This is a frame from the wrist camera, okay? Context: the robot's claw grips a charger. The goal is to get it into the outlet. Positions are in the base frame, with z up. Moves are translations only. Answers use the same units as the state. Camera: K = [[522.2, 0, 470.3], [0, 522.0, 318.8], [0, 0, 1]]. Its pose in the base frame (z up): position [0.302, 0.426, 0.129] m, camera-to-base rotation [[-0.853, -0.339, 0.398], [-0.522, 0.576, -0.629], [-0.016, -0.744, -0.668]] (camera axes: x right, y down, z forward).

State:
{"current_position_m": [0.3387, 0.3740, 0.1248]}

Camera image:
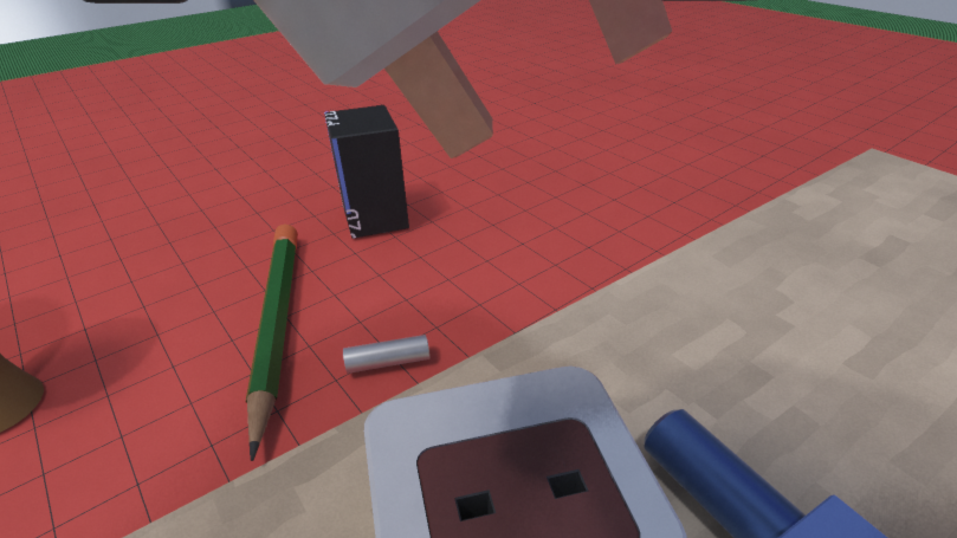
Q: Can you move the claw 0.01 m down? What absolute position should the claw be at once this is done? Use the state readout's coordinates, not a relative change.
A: [0.3387, 0.3740, 0.1148]
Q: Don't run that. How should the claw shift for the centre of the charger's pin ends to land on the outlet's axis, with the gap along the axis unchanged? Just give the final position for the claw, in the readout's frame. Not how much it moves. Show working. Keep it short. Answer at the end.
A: Now at [0.3387, 0.3740, 0.1248]
Move by [-0.0018, 0.0018, 0.0000]
x: 0.3387 - 0.0018 = 0.3369
y: 0.3740 + 0.0018 = 0.3758
z: 0.1248 + 0.0000 = 0.1248
Final answer: [0.3369, 0.3758, 0.1248]
